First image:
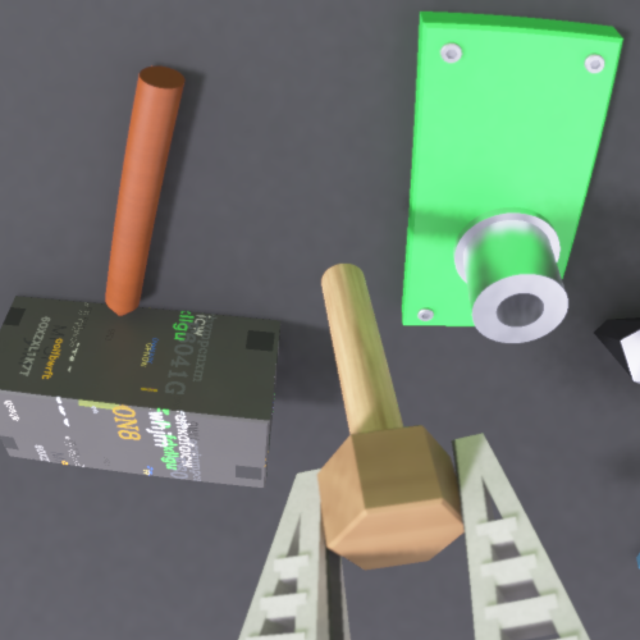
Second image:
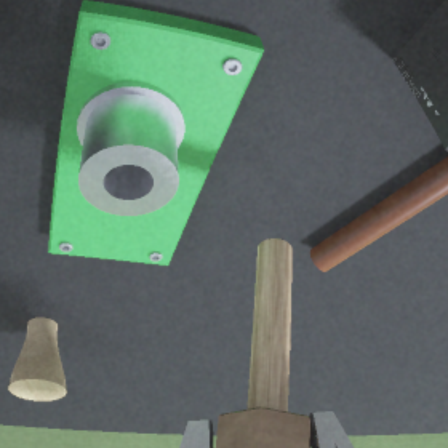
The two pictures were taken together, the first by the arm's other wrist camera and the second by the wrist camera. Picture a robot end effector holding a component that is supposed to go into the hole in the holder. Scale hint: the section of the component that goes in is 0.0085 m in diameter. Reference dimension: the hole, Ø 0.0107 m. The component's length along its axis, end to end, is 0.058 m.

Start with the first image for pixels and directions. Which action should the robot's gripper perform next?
Tilt the component's rear end 10° left and 2° to the far side, pivoting on its leading end. Move the component 36 mm right and 17 mm to the far side. Then guide it straight in.

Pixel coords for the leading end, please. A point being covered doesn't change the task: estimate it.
[342, 278]

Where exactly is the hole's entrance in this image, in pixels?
[520, 310]

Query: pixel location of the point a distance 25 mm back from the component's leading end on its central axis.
[363, 370]

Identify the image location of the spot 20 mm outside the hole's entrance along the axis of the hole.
[535, 383]

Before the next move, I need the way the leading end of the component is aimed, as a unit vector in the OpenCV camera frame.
[-0.12, -0.70, 0.70]

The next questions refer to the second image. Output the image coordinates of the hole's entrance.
[128, 183]

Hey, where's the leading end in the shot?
[274, 247]

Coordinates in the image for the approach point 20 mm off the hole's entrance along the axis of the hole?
[126, 258]

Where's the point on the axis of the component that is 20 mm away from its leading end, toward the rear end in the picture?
[272, 318]

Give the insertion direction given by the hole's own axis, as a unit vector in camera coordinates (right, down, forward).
[-0.08, -0.89, 0.46]

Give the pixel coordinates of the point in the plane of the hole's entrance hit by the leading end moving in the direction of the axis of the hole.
[273, 239]

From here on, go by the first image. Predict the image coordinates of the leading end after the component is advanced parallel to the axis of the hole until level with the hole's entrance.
[342, 269]

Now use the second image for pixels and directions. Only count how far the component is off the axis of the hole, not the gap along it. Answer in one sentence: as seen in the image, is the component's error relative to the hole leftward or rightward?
Its error is rightward.
